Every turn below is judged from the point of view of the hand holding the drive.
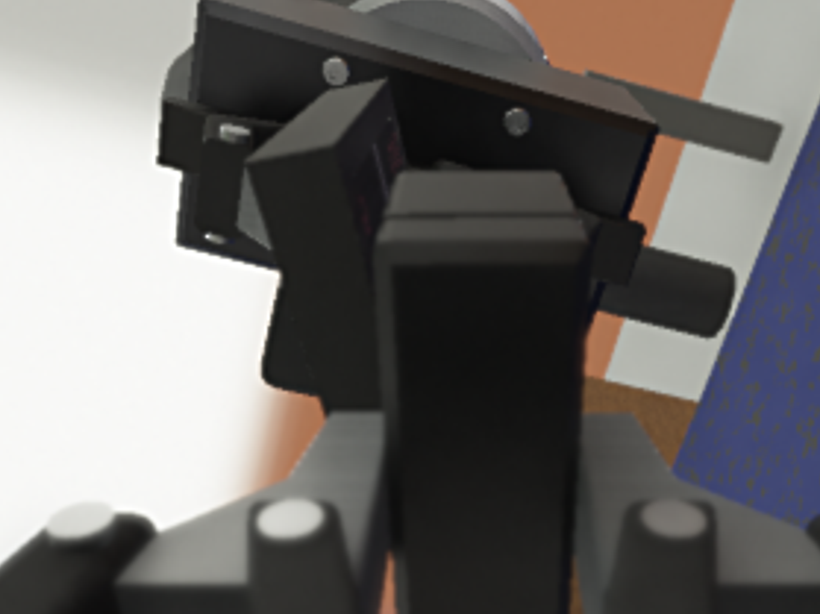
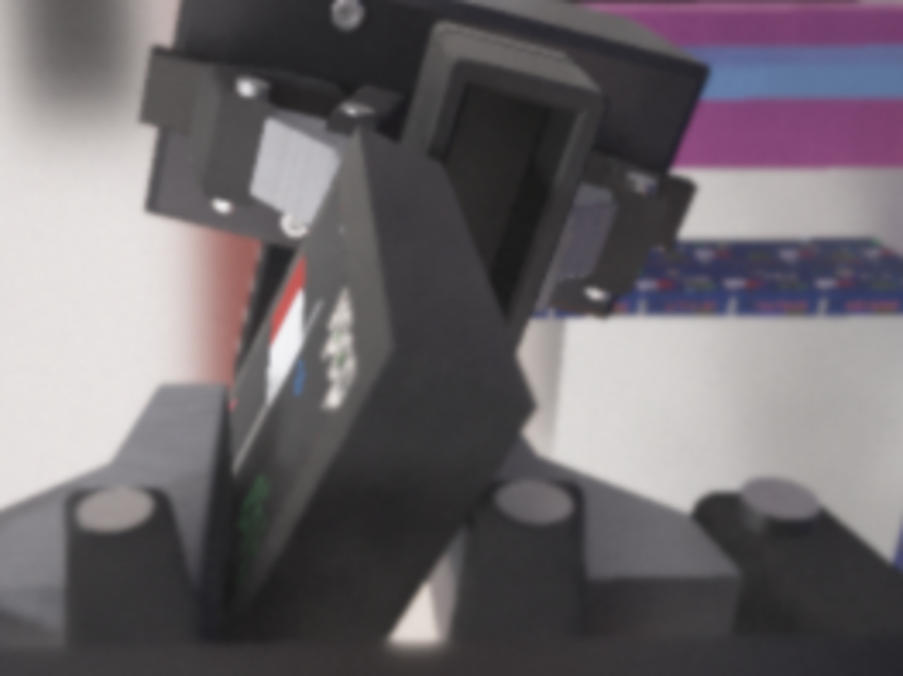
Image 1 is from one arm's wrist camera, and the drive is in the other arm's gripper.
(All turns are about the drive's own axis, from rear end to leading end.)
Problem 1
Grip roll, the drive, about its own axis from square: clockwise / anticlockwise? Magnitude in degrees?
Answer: 26° clockwise
